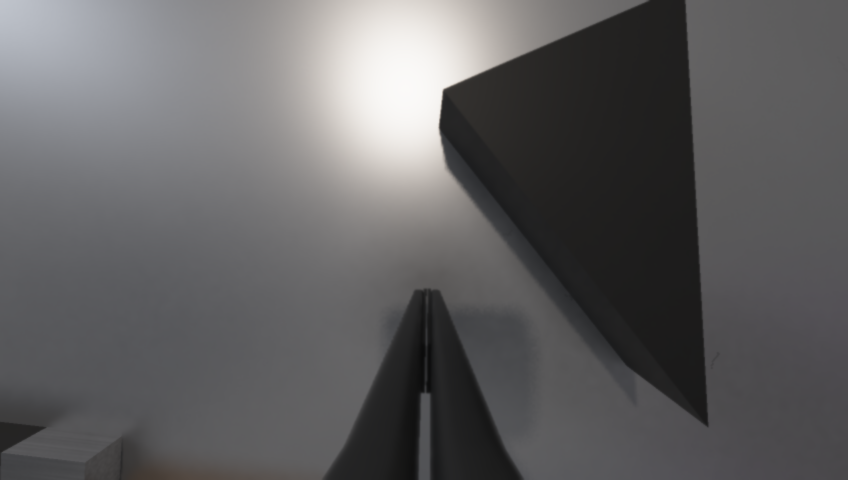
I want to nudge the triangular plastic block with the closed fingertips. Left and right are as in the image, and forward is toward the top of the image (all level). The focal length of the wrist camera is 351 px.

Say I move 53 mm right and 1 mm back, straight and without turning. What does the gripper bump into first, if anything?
The triangular plastic block

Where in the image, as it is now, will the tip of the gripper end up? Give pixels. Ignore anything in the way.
(631, 313)

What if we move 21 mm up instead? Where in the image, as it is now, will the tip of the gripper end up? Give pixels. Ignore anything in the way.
(426, 337)

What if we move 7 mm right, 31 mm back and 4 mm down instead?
(452, 413)
